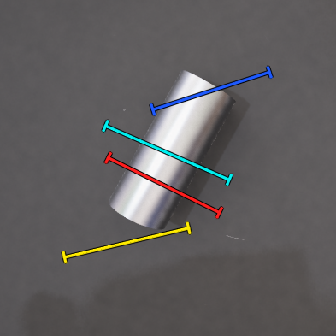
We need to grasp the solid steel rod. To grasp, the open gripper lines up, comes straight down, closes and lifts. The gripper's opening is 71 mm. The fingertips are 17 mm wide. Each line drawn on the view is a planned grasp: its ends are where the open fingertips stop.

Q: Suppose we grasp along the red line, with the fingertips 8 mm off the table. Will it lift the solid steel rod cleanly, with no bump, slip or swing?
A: Yes.
